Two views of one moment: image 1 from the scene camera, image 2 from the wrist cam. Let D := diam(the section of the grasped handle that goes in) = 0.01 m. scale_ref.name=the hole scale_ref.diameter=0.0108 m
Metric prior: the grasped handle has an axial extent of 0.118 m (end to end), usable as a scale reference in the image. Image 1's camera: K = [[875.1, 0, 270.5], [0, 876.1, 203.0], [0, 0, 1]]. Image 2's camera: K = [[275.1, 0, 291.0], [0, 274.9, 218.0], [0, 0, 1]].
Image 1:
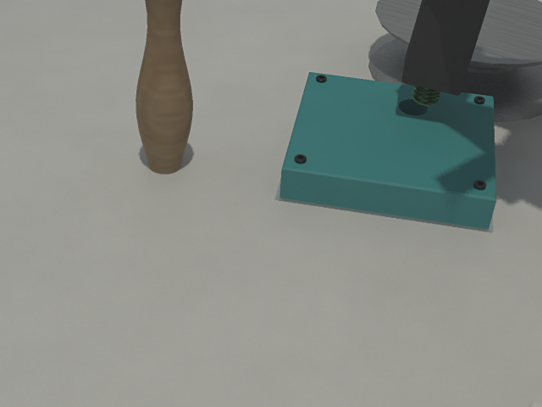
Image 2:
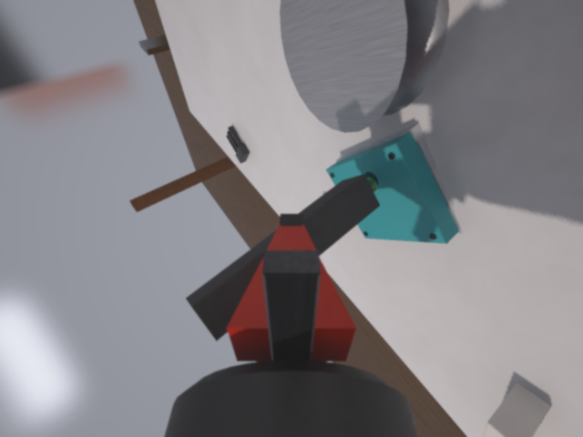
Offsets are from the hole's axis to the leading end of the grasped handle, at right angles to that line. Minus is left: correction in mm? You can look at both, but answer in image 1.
-3.6 mm
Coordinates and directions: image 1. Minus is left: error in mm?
3.6 mm
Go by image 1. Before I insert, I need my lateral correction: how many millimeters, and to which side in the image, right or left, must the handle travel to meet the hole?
3.6 mm, left
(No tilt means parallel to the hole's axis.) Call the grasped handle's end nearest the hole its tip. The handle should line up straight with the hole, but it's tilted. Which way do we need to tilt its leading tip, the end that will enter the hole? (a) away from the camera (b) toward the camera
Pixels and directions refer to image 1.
a
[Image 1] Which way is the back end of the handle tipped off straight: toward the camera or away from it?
The back end is tipped away from the camera.
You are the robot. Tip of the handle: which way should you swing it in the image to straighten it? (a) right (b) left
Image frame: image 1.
a
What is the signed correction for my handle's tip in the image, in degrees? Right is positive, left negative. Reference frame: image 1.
5.5°
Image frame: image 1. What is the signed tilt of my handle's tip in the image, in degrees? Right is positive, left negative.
-5.5°
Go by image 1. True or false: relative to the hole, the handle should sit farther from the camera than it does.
True
